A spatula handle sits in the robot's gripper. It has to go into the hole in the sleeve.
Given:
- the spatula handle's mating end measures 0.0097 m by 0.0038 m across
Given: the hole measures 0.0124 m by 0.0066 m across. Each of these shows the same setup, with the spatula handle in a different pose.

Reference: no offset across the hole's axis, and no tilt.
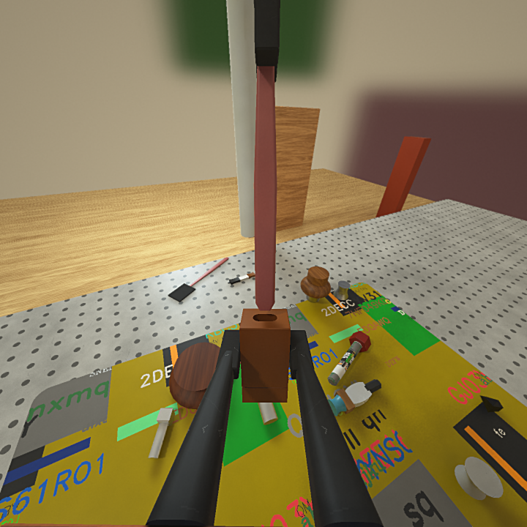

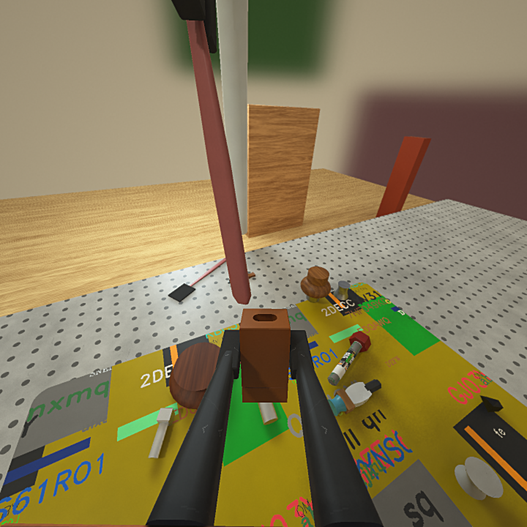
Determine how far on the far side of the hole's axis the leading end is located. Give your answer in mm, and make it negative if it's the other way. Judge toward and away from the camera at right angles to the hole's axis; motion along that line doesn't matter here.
-6
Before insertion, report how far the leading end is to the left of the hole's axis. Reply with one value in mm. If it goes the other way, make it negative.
+11
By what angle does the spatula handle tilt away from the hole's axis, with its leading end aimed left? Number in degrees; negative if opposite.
-7
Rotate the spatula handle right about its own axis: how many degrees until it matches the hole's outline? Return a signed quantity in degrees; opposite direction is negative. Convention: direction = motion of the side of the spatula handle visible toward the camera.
+28
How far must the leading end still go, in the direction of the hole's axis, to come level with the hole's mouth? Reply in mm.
12 mm

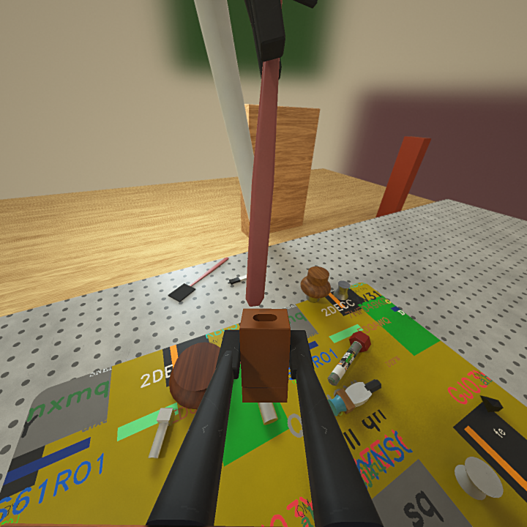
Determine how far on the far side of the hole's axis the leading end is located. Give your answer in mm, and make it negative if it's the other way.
+2
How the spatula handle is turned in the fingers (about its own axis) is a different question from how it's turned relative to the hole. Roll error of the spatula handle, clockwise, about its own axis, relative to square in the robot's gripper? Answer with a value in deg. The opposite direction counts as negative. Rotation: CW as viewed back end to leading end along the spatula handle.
-21
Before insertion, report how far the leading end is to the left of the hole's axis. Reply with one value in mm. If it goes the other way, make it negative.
+5
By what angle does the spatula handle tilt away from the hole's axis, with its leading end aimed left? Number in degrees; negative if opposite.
+4
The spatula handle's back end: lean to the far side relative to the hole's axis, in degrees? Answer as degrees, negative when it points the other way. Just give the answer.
-1
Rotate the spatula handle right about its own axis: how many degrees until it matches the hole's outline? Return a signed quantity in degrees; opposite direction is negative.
-21
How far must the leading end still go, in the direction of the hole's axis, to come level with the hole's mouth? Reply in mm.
6 mm
